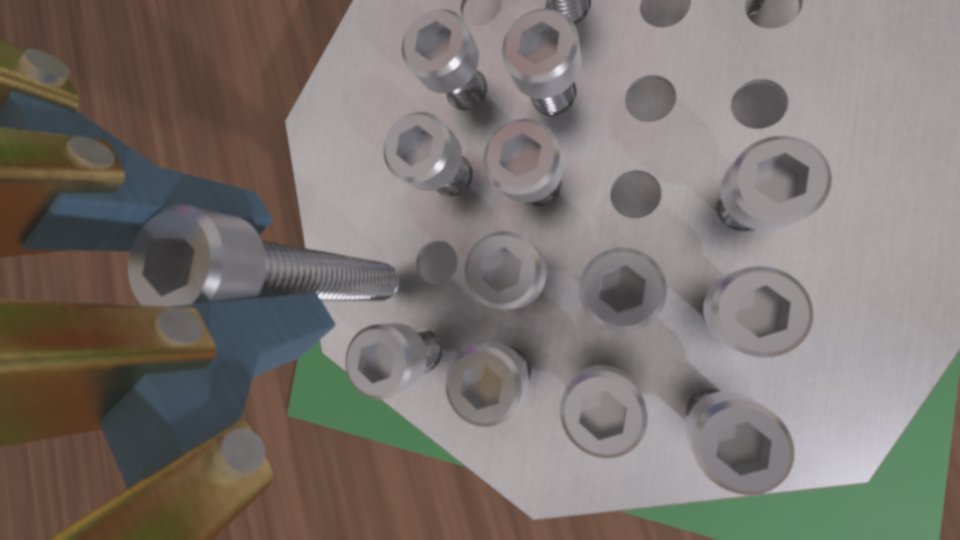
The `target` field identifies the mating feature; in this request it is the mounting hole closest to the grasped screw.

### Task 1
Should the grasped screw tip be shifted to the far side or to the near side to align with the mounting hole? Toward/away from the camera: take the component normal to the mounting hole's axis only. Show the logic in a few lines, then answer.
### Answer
Tip at (382, 281), mounting hole at (436, 262)
Gap along the axis ≈ 6.6 mm
Pushed straight in, it lands at (394, 282)
Its miss has a component of 38.7 px to the far side
Scale that way ≈ 3.55 px/mm
Offset = 38.7 / 3.55 = 10.9 mm
So: Near side
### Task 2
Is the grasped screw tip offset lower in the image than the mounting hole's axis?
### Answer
Yes
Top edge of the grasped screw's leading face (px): (385, 262)
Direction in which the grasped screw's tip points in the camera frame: [0.26, 0.09, 0.96]
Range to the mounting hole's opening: 12.1 cm
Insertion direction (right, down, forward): [0.27, 0.09, 0.96]
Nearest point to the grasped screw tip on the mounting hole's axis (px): (426, 259)
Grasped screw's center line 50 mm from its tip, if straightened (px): (219, 267)
